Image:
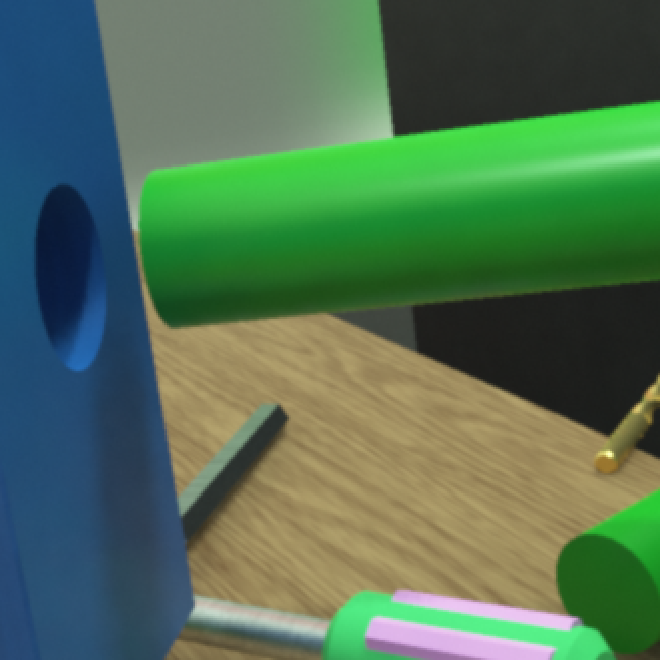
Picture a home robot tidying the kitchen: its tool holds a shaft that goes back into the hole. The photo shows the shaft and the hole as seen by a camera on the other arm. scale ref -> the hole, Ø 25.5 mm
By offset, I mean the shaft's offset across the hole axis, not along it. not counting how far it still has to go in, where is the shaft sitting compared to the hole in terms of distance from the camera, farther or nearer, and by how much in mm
farther, 15 mm
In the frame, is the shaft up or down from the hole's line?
It's up from the line in the frame.
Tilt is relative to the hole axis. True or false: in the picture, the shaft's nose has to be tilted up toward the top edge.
True
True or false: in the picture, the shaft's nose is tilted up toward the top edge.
False
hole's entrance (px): [72, 277]
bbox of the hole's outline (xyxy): [34, 183, 106, 370]
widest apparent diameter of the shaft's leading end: 159 px
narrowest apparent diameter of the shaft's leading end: 49 px
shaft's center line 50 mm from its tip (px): [518, 208]
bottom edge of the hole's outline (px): [81, 370]
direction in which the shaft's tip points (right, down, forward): [-0.96, 0.09, 0.28]
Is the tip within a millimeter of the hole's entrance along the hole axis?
no
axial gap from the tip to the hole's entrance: 9 mm
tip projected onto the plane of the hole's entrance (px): [109, 254]
